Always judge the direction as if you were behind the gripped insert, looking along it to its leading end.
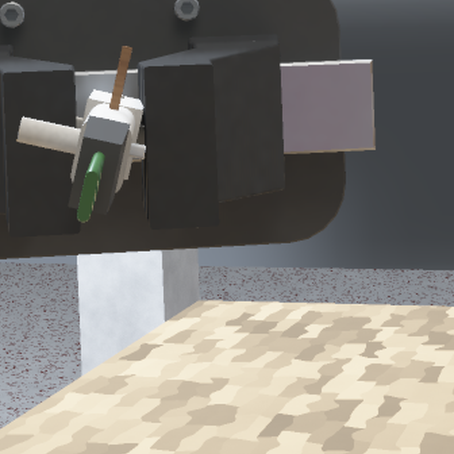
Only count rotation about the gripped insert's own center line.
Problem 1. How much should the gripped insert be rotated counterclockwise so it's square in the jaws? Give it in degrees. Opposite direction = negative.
-15
